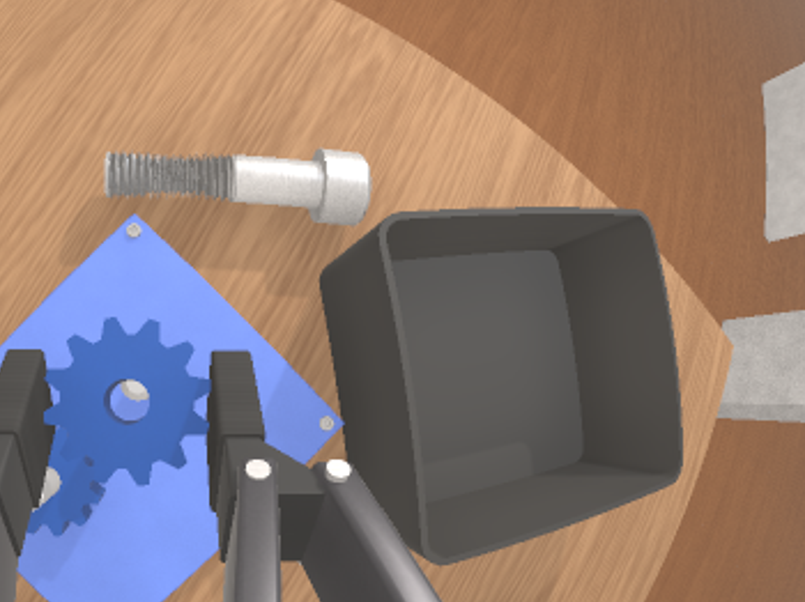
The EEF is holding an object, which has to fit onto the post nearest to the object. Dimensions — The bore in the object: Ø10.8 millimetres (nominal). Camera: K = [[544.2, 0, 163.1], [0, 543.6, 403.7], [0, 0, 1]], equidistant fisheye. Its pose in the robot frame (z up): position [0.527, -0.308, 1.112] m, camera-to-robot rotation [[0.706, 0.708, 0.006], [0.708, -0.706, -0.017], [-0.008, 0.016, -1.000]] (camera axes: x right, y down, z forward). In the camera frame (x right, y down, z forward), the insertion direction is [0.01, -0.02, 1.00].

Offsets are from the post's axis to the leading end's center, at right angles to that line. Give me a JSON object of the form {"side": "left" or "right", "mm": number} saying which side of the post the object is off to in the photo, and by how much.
{"side": "left", "mm": 1}

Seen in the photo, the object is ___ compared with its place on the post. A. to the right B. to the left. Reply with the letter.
B

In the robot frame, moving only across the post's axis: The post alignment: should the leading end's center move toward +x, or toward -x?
-x

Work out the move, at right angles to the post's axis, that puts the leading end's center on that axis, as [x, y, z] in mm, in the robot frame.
[-2.9, 4.3, 0.0]

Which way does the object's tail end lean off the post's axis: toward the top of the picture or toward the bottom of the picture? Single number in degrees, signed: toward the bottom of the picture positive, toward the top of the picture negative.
0

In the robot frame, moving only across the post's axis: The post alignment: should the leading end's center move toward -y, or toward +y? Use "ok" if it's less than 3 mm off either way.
+y

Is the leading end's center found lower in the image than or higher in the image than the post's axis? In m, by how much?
0.005 m lower

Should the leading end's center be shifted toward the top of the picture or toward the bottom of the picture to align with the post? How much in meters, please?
0.005 m up

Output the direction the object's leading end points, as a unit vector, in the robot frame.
[-0.01, -0.01, -1.00]
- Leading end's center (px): (130, 400)
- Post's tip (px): (137, 382)
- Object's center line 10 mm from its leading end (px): (128, 401)
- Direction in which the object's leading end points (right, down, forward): [0.00, -0.02, 1.00]
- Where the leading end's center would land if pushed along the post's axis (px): (134, 400)
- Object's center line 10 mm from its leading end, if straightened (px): (127, 401)
